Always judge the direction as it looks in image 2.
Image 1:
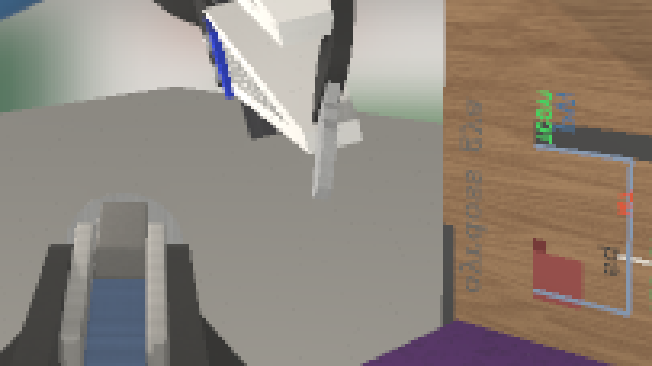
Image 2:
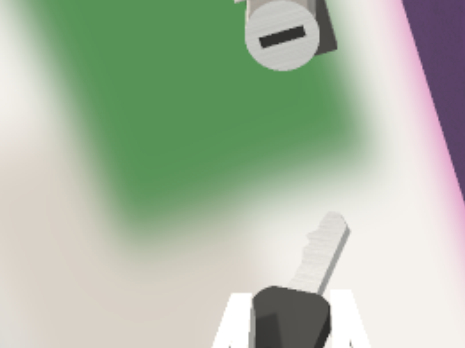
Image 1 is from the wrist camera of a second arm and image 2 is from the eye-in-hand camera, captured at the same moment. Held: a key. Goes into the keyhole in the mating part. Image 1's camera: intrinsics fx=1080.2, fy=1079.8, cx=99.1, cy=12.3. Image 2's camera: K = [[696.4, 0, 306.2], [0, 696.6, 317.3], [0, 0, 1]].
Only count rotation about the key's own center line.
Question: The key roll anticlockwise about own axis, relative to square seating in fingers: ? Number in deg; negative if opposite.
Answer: 25.8
